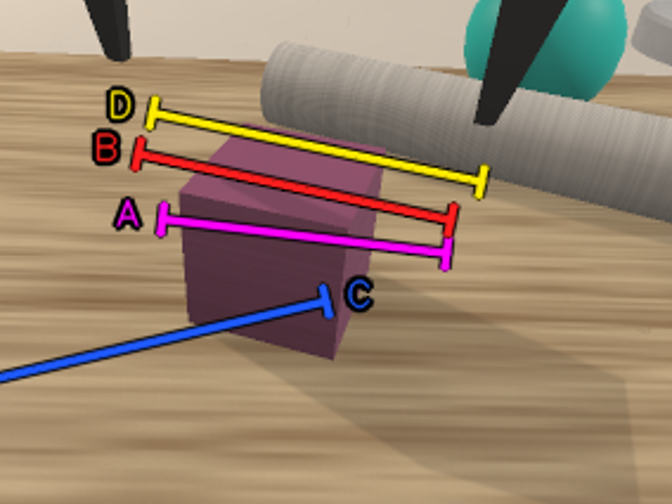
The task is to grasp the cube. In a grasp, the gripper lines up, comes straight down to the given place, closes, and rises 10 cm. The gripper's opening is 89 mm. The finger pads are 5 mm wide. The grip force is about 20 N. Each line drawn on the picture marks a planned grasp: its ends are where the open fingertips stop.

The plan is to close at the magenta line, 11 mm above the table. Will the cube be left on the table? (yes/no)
no
